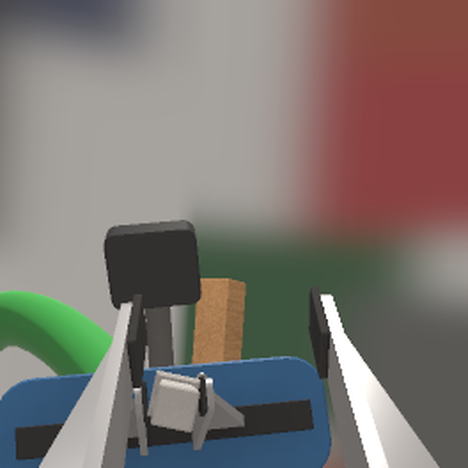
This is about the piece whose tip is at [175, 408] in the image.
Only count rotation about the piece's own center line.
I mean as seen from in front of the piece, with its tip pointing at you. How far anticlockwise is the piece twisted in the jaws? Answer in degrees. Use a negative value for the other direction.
-17.1
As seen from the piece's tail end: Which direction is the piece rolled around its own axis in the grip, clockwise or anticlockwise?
Anticlockwise
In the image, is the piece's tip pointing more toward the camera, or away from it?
Toward
